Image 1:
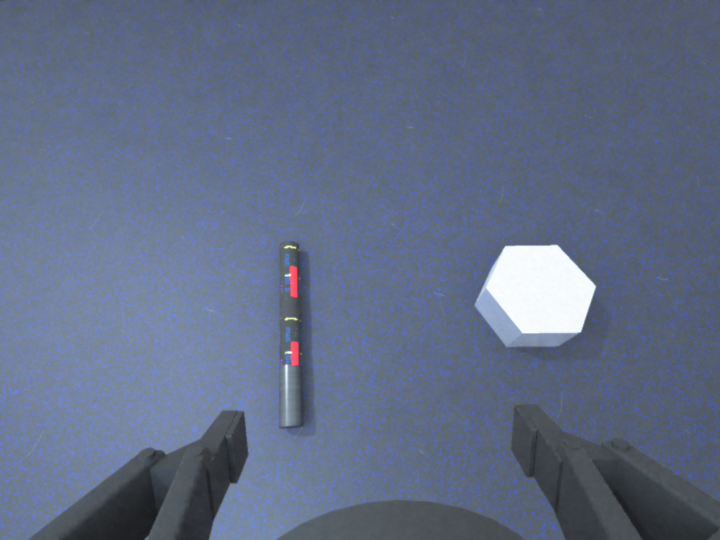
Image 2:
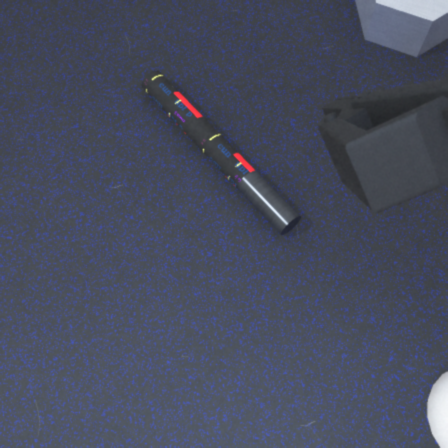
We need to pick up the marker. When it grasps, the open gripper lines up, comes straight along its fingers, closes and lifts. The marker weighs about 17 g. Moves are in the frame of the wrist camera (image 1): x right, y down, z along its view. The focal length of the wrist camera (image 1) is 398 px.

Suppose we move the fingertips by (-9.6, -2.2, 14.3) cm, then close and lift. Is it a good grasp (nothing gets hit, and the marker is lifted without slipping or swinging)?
Yes

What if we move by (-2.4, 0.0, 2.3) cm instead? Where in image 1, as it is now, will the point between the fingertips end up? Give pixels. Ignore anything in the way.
(322, 409)

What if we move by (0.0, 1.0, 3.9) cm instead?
(375, 418)

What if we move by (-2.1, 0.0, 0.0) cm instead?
(325, 429)

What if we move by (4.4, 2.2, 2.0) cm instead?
(478, 463)
